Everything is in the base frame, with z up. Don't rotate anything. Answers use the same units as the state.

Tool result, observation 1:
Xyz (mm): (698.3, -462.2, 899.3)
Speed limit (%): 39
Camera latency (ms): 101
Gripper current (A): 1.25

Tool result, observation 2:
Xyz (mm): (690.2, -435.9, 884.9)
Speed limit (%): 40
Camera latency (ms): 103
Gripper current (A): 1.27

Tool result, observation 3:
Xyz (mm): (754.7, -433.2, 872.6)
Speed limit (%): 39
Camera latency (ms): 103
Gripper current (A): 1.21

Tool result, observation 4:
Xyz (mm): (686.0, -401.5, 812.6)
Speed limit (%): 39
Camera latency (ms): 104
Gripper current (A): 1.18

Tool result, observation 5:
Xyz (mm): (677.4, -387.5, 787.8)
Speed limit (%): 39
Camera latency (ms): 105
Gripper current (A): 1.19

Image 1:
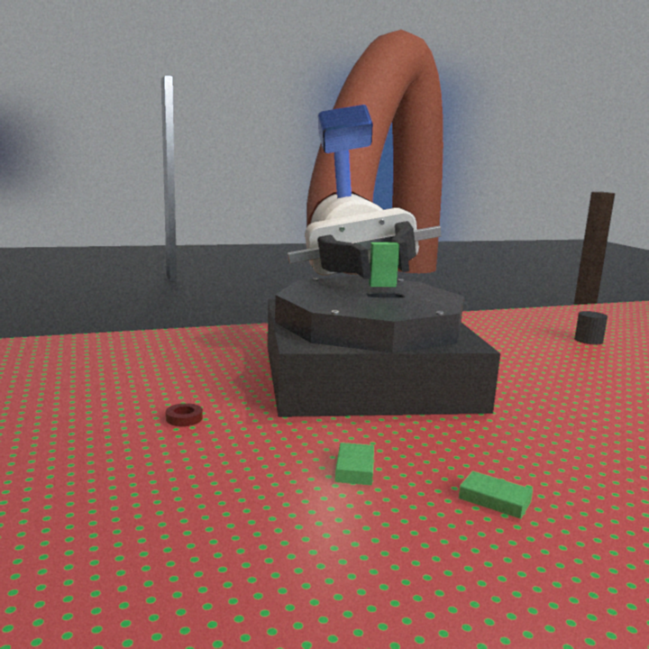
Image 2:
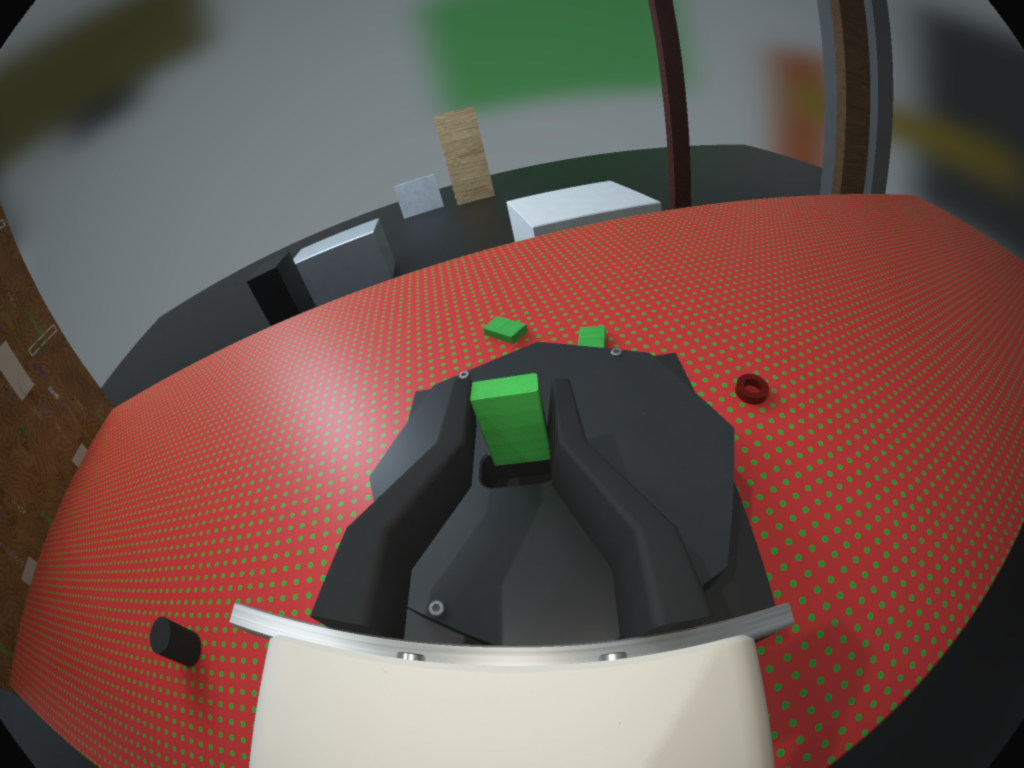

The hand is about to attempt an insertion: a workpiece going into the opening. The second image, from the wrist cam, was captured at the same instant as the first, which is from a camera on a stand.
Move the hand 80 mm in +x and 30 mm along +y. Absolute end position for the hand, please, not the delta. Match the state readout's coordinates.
(757.4, -357.5, 787.8)
